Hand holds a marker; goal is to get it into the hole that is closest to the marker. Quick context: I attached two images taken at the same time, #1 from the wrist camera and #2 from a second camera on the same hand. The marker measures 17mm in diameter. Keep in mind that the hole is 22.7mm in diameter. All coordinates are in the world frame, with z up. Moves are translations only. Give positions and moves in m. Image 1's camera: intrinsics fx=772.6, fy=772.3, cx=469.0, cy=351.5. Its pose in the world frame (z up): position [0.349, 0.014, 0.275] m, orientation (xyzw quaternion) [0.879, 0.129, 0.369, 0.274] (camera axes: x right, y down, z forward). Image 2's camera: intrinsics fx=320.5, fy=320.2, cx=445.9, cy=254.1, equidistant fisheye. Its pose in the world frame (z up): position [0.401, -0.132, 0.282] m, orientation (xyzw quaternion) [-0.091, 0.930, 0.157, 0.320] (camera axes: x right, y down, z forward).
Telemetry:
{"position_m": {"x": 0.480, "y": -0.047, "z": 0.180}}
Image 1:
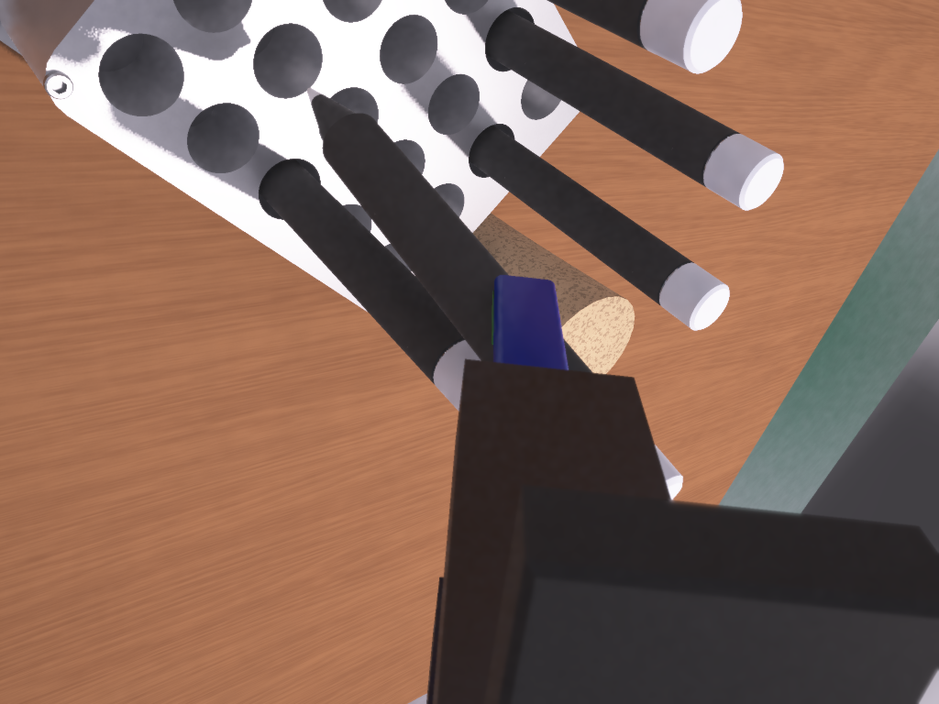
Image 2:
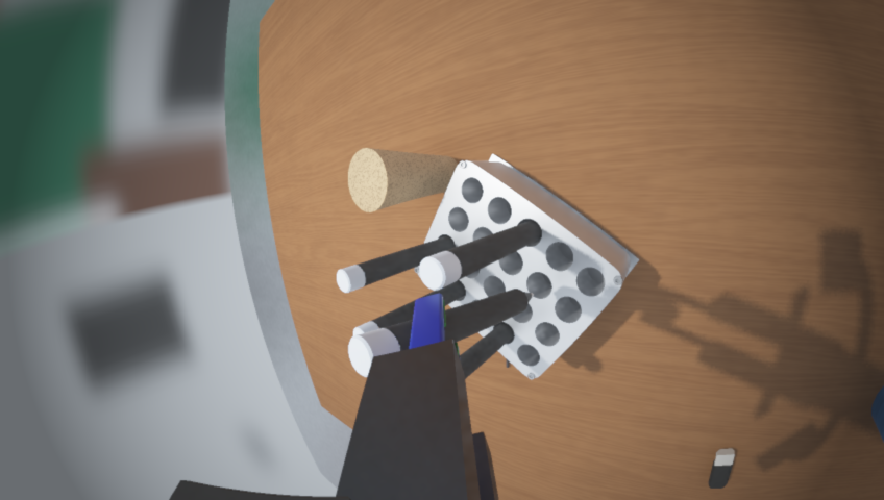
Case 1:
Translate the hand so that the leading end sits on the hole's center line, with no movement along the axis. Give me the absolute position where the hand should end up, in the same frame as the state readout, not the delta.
{"x": 0.484, "y": -0.046, "z": 0.180}
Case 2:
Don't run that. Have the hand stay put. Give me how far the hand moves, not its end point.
{"x": 0.000, "y": 0.000, "z": 0.000}
